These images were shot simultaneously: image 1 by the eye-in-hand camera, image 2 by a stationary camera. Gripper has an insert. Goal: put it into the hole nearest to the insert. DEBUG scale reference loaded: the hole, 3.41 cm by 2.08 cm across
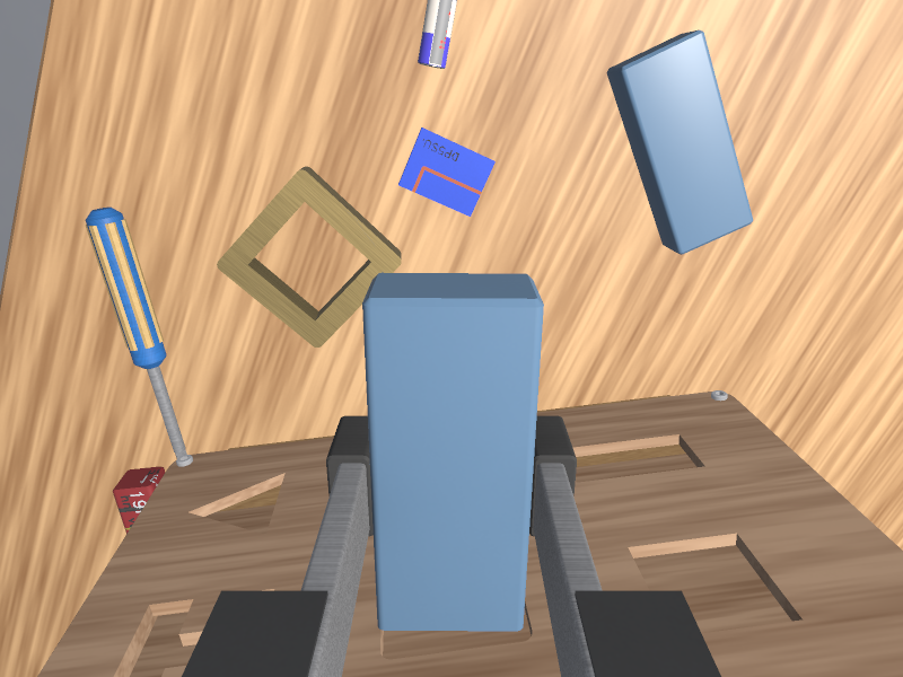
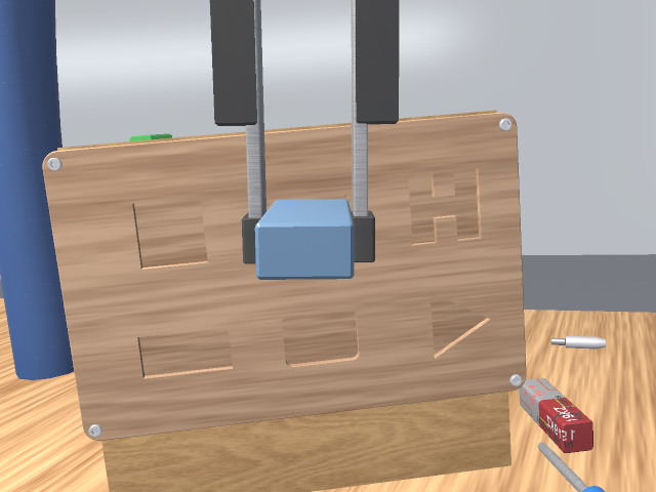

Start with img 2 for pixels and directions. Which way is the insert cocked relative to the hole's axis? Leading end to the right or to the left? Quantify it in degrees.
6 degrees right
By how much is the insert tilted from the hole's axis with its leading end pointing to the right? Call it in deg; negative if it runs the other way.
6
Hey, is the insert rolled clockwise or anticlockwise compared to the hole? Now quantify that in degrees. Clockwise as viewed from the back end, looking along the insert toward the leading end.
4 degrees clockwise
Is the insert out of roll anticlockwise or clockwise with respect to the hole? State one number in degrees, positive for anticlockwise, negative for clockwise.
-4
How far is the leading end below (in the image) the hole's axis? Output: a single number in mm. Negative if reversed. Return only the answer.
-0.2
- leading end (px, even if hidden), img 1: [450, 602]
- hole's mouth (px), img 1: [453, 613]
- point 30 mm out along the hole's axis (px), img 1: [440, 508]
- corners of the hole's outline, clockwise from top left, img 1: [382, 590], [518, 572], [534, 640], [379, 660]
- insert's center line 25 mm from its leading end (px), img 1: [451, 513]
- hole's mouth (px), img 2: [310, 220]
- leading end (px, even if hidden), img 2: [311, 220]
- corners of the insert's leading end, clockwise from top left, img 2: [277, 202], [345, 201], [346, 238], [278, 239]
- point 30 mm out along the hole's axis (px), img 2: [315, 229]
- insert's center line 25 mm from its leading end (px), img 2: [309, 228]
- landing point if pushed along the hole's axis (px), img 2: [311, 219]
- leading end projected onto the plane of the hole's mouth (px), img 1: [452, 614]
